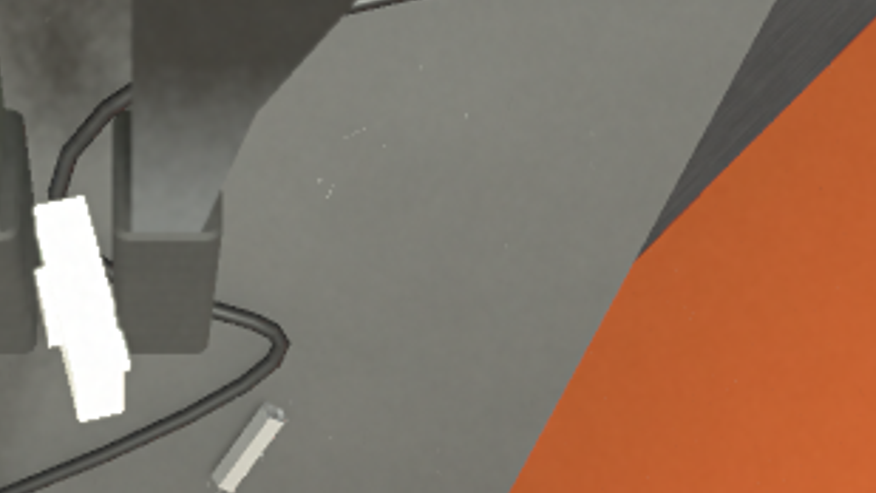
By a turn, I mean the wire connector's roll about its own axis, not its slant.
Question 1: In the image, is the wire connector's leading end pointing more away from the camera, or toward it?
Away

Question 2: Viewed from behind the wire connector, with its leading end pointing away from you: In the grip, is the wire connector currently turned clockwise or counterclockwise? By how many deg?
14° counterclockwise

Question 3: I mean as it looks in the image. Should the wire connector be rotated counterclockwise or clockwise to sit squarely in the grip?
Clockwise

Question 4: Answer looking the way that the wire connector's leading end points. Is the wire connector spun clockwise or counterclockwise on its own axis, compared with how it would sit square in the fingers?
Counterclockwise

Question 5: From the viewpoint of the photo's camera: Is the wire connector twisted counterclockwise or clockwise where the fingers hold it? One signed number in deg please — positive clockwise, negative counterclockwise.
-14
